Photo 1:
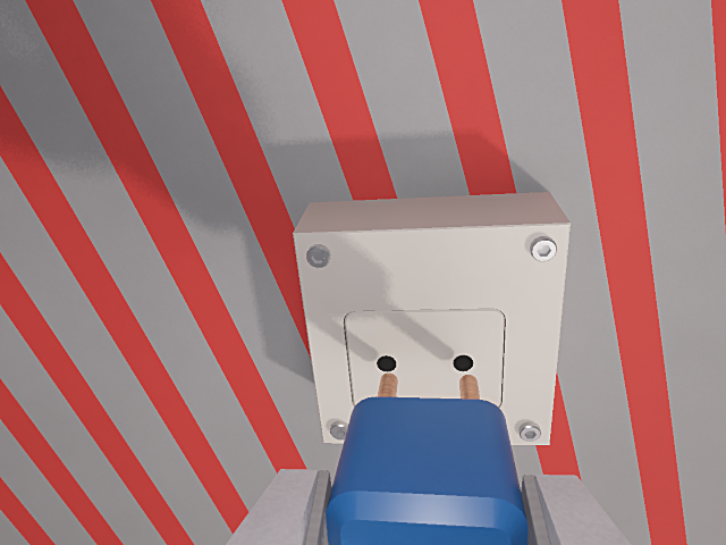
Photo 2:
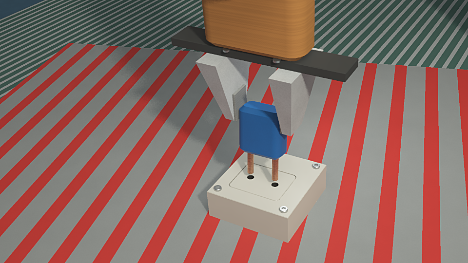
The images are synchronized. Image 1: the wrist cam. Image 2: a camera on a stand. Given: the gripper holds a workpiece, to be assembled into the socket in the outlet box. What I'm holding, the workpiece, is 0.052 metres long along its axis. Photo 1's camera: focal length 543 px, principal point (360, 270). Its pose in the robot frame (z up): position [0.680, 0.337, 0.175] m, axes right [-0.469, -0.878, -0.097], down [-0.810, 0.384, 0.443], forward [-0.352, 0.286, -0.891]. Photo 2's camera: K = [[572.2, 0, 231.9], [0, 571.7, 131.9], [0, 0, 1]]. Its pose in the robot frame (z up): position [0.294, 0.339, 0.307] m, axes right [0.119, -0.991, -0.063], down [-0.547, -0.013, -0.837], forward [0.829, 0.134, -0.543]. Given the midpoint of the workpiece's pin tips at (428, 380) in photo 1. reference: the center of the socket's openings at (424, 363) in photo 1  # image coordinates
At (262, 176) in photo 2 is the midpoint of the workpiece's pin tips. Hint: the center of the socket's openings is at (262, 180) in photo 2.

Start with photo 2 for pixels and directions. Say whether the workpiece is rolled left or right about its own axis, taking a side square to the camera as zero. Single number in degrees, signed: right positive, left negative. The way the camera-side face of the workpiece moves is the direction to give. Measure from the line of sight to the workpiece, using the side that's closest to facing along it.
-28
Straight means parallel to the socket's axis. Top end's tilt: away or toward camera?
away
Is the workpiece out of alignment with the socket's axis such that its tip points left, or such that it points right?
Left
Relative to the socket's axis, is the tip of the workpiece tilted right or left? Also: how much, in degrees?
3° left
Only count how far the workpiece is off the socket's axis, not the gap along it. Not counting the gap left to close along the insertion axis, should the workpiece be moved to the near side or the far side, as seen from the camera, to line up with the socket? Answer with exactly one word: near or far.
far
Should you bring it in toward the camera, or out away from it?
Out away from it
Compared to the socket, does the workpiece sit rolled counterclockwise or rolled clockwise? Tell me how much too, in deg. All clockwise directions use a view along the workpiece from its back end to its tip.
1° clockwise
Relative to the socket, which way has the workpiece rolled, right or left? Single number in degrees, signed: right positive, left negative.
-1
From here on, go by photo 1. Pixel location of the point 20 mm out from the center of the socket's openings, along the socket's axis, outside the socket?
(425, 418)
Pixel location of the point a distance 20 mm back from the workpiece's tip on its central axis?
(427, 429)
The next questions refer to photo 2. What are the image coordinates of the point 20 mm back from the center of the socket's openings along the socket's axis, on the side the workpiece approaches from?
(261, 157)
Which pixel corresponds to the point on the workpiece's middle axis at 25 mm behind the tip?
(262, 143)
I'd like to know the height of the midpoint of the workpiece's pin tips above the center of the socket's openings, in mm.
5.2
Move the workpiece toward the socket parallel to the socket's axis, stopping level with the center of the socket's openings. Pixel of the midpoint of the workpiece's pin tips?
(262, 182)
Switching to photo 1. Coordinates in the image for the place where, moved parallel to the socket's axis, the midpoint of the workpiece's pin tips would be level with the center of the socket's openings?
(428, 367)
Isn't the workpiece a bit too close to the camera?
No
